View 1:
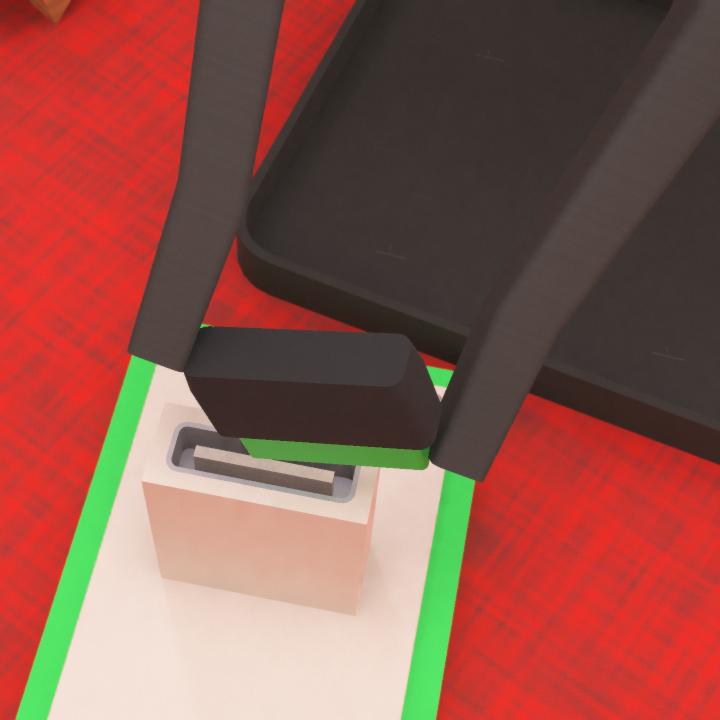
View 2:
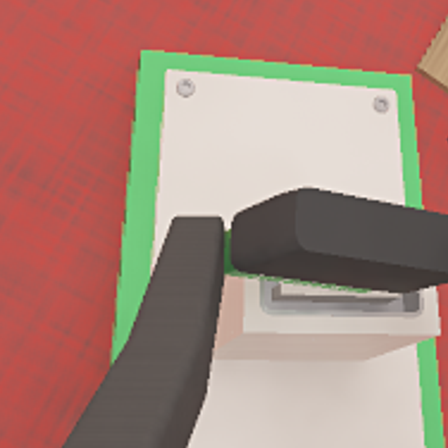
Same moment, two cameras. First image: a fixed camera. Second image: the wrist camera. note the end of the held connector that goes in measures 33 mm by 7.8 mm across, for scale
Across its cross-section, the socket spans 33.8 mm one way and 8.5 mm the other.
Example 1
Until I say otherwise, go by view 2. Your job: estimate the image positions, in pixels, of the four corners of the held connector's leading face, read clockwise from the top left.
(221, 229), (365, 252), (366, 294), (218, 274)
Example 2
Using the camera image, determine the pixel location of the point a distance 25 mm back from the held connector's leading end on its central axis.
(377, 236)
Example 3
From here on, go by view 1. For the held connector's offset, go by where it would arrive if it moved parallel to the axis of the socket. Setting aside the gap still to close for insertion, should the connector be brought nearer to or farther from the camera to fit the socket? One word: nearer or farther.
farther
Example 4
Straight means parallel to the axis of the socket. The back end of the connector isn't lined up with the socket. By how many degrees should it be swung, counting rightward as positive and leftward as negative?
+17°
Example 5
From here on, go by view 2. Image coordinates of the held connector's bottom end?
(296, 263)
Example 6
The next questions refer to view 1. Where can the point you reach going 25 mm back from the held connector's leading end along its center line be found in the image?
(300, 367)
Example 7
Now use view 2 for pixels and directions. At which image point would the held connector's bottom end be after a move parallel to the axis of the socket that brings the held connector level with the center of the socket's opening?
(275, 278)
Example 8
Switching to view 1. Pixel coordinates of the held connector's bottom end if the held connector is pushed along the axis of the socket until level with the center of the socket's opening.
(338, 484)
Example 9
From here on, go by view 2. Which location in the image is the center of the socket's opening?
(343, 289)
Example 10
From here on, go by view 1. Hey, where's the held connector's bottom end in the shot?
(341, 445)
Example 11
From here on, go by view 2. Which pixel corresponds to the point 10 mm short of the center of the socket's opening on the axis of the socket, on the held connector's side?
(359, 279)
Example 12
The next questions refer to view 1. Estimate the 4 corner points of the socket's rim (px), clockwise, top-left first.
(181, 425), (357, 458), (348, 499), (169, 465)
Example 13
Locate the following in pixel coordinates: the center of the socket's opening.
(263, 462)
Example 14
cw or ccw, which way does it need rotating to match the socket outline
ccw
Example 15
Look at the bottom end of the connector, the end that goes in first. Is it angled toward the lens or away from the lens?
toward
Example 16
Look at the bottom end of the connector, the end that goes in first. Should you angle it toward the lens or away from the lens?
away
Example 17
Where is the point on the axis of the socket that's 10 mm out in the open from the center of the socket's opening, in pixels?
(263, 437)
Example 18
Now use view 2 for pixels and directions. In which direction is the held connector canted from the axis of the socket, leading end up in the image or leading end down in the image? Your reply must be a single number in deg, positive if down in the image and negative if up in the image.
0
